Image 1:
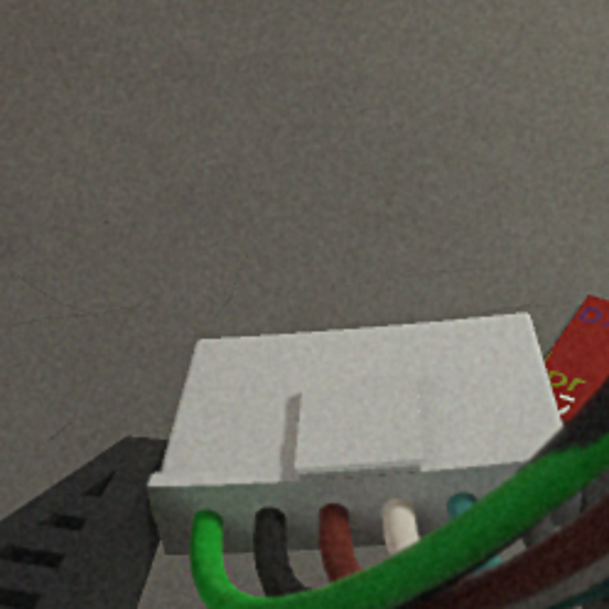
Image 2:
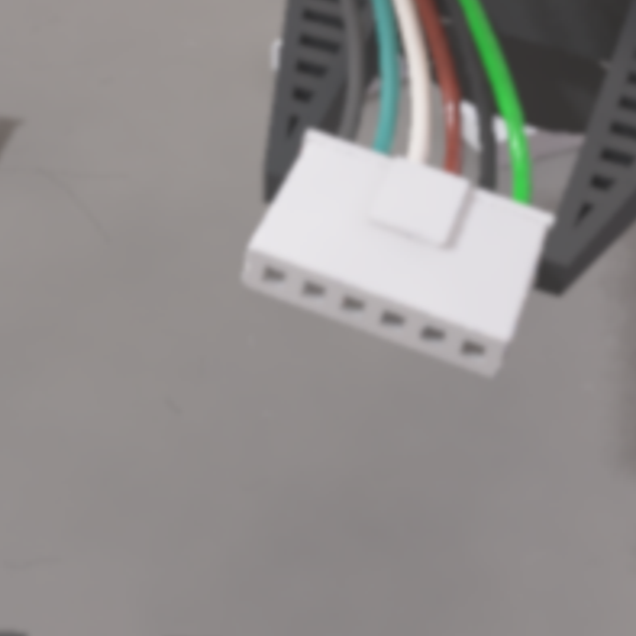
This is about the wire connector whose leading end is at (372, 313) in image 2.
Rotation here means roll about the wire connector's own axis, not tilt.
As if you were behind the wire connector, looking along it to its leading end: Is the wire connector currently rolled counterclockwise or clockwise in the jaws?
counterclockwise
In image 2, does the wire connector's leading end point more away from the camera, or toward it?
toward
